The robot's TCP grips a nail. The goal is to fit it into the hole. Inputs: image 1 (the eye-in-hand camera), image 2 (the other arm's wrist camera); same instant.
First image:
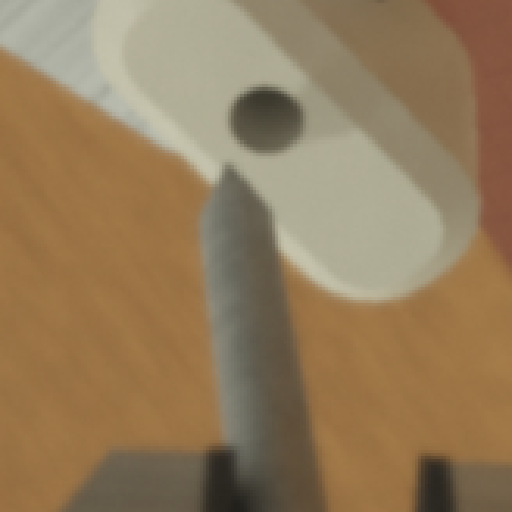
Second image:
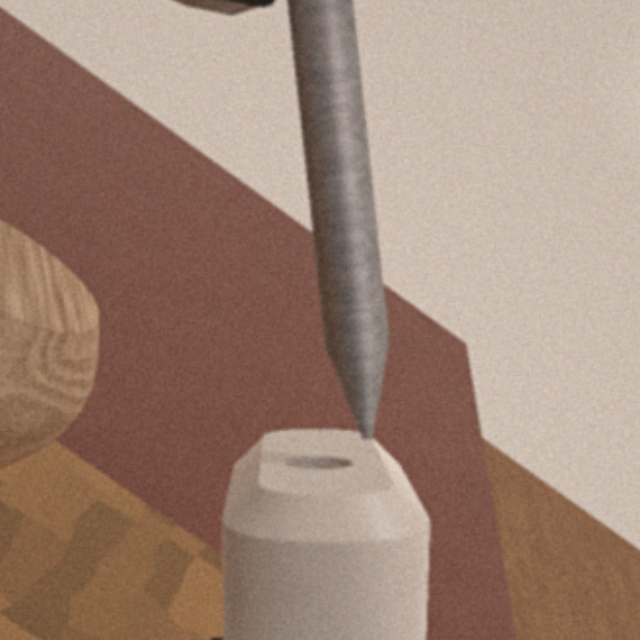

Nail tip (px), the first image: (228, 167)
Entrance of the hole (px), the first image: (266, 121)
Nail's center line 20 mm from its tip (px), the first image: (255, 352)
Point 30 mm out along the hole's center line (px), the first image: (216, 405)
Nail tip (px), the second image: (367, 439)
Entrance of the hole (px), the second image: (318, 462)
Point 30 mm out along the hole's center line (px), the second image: (323, 9)
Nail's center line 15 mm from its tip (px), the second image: (344, 225)
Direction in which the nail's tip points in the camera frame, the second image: [0.11, 0.99, 0.07]
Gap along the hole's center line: 1.6 mm
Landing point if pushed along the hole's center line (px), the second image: (366, 462)
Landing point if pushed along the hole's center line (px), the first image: (230, 155)

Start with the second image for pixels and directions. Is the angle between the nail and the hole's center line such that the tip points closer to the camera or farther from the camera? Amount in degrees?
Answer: 7° closer

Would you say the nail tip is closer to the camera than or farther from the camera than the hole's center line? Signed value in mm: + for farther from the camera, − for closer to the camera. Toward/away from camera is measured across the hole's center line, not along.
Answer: +0.5

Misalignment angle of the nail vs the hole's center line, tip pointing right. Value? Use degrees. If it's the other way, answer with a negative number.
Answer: +7

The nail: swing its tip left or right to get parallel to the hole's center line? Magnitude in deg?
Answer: 7° left

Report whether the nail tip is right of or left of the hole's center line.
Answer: Right

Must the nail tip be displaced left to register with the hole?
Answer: Yes

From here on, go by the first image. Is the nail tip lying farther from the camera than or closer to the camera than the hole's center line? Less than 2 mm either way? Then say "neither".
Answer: Farther
